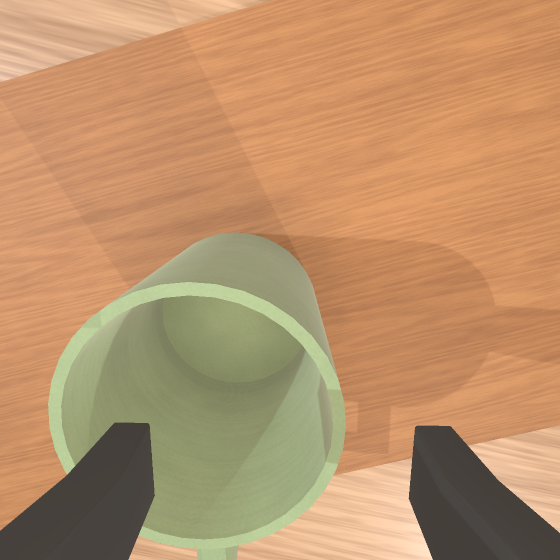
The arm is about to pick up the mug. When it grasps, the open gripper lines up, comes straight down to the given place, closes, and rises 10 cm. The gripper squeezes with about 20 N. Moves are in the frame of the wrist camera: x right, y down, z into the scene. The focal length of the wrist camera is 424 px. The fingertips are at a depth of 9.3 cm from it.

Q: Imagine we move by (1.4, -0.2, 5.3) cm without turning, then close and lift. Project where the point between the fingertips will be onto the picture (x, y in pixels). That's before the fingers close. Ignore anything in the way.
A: (321, 390)

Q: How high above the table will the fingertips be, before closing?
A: 7.1 cm

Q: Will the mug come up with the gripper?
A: Yes
